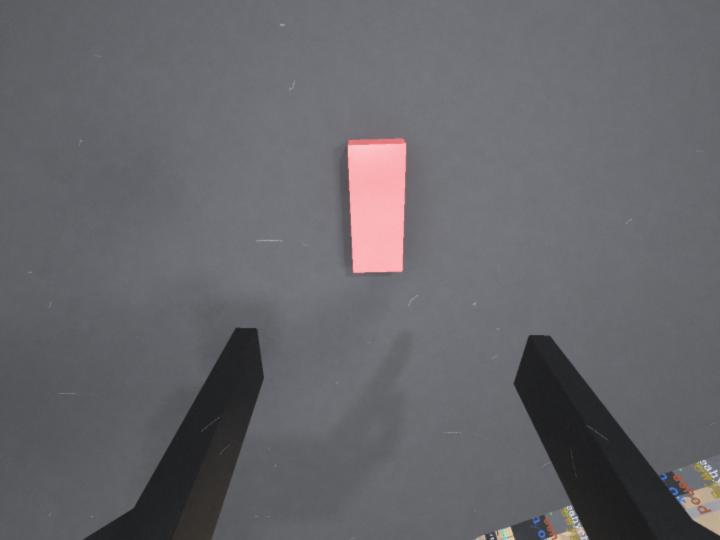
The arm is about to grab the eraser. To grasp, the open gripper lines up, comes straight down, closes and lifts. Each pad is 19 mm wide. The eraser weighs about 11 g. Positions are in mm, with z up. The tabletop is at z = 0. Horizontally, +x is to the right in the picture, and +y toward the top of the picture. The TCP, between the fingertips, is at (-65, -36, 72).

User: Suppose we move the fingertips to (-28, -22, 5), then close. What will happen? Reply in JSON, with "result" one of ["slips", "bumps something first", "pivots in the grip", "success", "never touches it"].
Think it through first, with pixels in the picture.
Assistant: Open fingertips: (384, 220) and (555, 225)
Their height above the table: 5 mm
Way in: a finger hits the eraser at (371, 205).
Answer: {"result": "bumps something first"}
